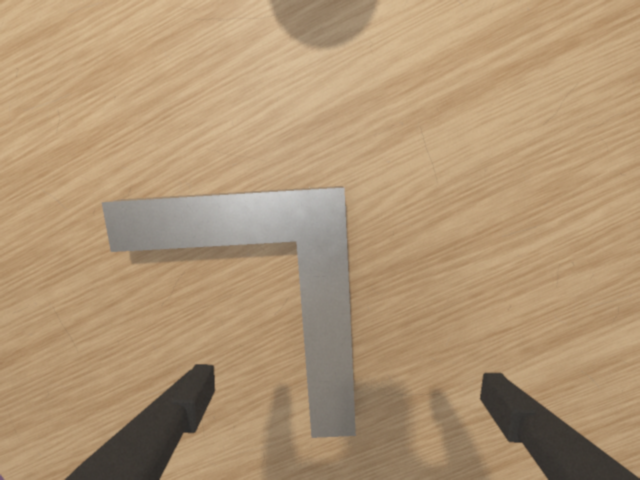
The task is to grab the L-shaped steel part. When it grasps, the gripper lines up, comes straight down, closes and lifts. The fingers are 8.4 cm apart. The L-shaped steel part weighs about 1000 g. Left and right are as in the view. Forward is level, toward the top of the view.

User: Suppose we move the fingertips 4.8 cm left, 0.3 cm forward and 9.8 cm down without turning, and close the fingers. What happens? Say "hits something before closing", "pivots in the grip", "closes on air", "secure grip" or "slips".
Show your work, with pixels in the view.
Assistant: Open fingertips: (183, 276) and (326, 280)
Their height above the table: 1.1 cm
Way in: a finger hits the L-shaped steel part at (337, 277).
Answer: hits something before closing

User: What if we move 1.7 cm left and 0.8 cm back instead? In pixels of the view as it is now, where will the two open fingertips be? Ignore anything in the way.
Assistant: (162, 399) and (423, 407)

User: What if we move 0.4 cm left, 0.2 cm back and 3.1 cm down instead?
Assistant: (228, 336) and (436, 342)

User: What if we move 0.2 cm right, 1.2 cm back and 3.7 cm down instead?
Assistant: (248, 351) and (445, 357)

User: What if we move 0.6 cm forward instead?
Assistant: (214, 359) and (482, 367)

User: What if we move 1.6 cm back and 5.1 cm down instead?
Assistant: (249, 343) and (429, 349)

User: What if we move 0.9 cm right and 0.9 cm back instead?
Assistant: (244, 403) and (505, 411)
